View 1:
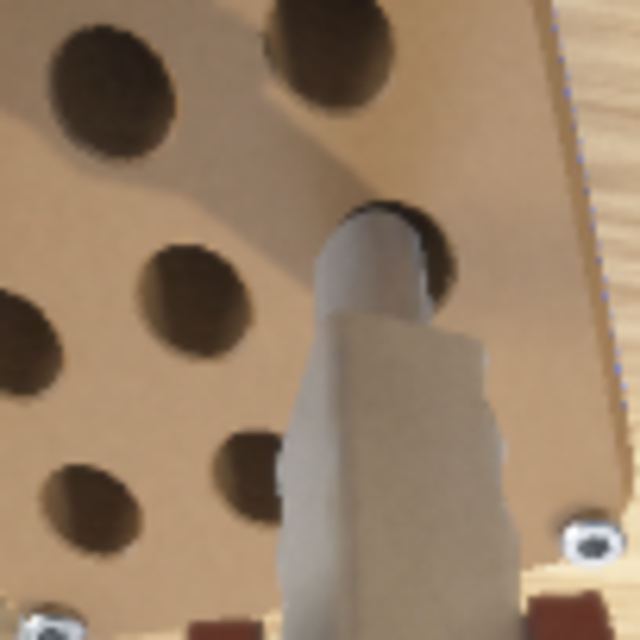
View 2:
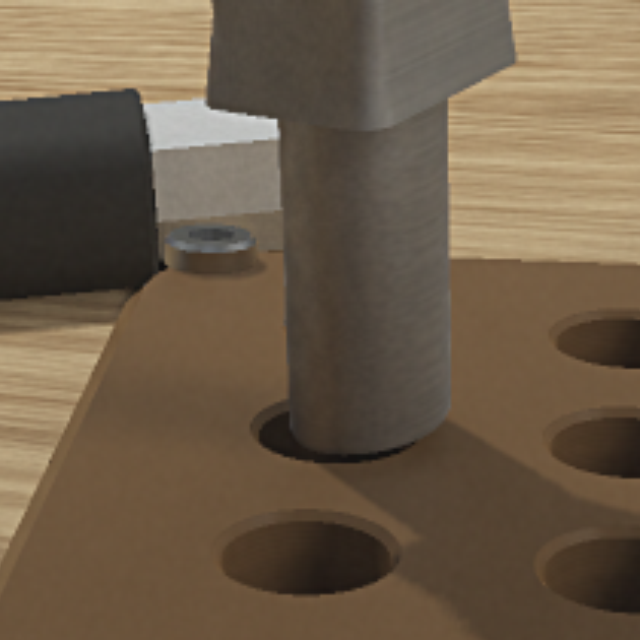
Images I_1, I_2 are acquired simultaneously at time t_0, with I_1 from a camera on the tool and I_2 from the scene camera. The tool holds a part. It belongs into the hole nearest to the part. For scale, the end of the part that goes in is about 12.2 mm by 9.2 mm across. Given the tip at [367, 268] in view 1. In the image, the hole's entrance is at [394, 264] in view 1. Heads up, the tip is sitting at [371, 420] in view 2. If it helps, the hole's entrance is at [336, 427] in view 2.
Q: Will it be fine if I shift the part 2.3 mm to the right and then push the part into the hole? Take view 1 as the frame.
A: Not yet. Swing the part's back end 2.3 degrees to the left and 4.6 degrees away from the viewer, pivoting on its tip. Roll it 29.1 degrees anticlockwise, as seen from its back end. Then make that move, and slide it straight in.

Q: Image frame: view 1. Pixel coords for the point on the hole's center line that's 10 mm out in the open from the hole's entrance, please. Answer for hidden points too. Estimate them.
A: [396, 333]

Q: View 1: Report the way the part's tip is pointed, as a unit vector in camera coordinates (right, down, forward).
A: [-0.05, -0.69, 0.73]

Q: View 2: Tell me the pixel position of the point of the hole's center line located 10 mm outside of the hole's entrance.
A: [341, 274]

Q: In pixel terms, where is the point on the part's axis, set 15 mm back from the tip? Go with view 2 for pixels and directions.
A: [365, 192]

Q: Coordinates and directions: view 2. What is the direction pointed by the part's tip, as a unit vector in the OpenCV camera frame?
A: [0.07, 0.89, 0.46]

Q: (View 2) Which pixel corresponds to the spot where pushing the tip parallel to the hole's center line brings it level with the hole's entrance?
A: [370, 433]

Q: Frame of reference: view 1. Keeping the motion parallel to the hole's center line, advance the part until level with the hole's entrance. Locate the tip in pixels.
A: [367, 262]
